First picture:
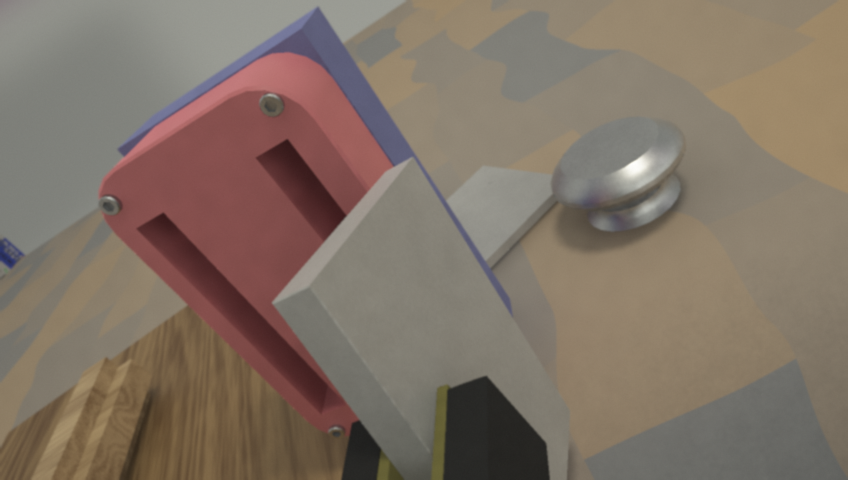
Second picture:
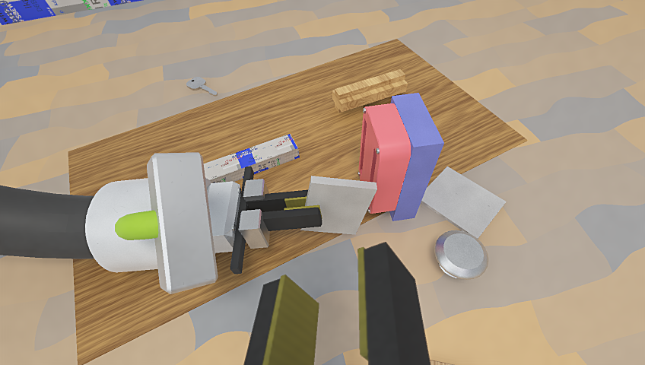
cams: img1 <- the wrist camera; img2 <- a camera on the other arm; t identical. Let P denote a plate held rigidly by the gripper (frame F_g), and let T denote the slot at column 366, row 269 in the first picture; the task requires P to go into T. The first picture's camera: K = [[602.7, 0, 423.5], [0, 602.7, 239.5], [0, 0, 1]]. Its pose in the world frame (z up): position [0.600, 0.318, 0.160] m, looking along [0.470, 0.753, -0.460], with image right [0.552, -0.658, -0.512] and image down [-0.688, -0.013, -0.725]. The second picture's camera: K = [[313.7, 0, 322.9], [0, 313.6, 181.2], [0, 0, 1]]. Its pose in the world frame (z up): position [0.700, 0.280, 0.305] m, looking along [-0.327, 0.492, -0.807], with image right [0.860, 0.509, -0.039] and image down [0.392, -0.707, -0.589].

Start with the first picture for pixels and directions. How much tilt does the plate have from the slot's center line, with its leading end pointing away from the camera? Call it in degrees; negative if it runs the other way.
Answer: 6

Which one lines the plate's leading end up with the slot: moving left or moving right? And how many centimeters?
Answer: 2.47 cm left

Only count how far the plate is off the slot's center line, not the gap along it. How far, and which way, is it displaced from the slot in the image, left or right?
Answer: 24.7 mm right

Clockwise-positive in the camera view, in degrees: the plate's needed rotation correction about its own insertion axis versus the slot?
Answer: 2°

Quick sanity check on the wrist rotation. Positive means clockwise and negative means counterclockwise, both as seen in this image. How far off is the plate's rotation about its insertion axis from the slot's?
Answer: -2°

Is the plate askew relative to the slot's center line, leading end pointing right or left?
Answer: Right

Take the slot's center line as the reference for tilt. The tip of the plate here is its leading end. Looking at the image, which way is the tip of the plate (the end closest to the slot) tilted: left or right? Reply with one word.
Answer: right
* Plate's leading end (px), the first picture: (483, 297)
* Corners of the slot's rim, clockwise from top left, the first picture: (255, 157), (287, 138), (456, 358), (428, 370)
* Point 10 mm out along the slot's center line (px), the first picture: (362, 297)
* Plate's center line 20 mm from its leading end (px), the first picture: (465, 357)
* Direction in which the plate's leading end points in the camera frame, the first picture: [0.24, -0.44, 0.86]
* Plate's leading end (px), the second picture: (364, 210)
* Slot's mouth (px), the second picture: (371, 178)
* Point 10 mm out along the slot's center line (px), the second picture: (359, 180)
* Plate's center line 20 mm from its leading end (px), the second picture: (340, 208)
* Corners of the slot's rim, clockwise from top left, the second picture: (374, 147), (376, 155), (369, 204), (367, 197)
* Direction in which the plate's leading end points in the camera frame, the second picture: [0.99, 0.10, 0.13]
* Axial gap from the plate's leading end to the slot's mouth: 0.93 cm
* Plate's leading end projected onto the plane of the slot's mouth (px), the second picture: (376, 209)
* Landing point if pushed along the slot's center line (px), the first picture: (480, 270)

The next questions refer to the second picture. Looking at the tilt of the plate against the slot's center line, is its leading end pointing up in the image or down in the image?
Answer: Down
